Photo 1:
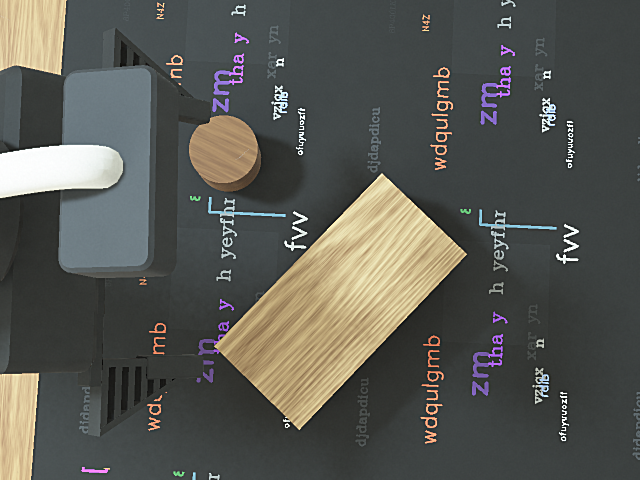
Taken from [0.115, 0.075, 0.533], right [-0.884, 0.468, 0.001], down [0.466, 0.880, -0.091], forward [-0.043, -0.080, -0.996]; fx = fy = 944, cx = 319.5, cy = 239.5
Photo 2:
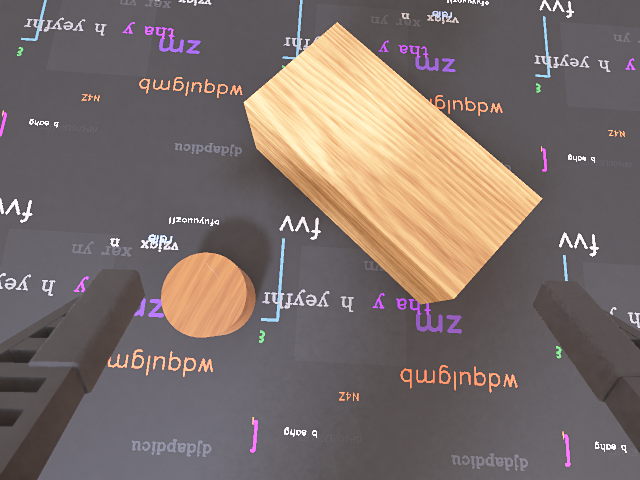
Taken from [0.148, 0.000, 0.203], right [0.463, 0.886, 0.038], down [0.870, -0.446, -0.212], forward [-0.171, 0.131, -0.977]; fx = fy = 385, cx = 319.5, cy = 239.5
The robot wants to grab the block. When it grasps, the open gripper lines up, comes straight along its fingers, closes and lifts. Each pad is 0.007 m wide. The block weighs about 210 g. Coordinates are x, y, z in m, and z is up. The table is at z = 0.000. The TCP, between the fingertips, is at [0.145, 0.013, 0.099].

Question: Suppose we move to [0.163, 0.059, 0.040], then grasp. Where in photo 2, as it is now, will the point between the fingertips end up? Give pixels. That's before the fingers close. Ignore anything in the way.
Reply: [443, 290]

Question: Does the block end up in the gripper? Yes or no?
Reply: No

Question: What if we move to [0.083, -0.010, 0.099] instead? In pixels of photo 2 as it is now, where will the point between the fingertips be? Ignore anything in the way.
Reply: [171, 134]

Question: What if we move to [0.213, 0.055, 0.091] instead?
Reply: [590, 440]

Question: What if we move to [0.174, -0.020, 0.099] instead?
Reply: [278, 455]
